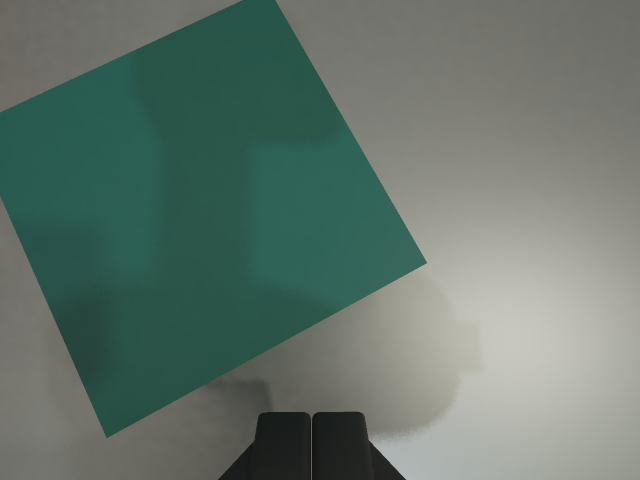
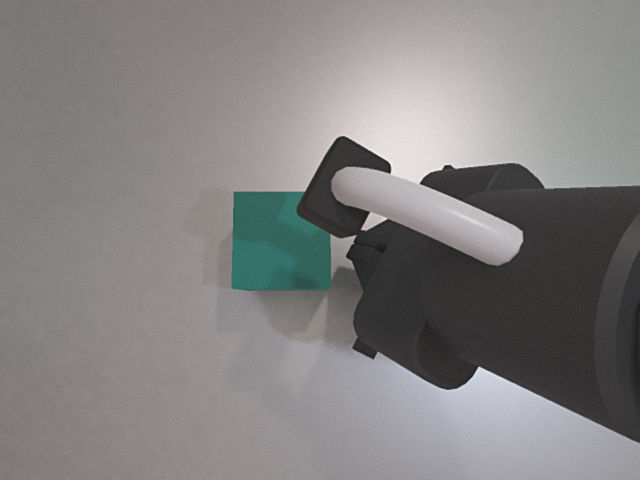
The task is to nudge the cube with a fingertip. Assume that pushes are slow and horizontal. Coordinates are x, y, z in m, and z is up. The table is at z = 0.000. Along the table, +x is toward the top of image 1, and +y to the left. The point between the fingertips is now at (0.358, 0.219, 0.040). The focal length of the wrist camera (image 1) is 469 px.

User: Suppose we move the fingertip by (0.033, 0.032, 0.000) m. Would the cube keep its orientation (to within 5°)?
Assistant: No.

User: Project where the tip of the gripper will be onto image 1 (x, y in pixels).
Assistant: (157, 281)
